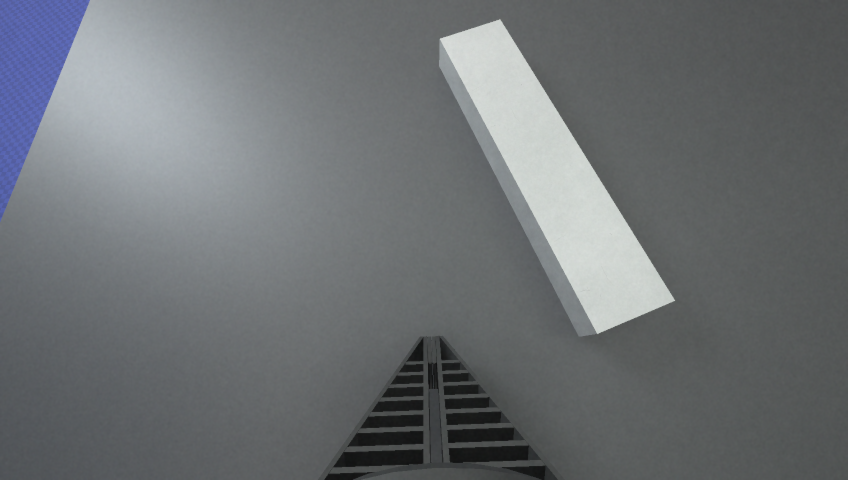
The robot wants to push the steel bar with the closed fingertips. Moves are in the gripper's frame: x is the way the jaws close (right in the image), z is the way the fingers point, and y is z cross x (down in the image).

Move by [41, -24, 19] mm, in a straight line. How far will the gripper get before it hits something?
All the way

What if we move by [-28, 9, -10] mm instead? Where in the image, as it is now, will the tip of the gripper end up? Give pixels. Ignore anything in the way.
[365, 386]
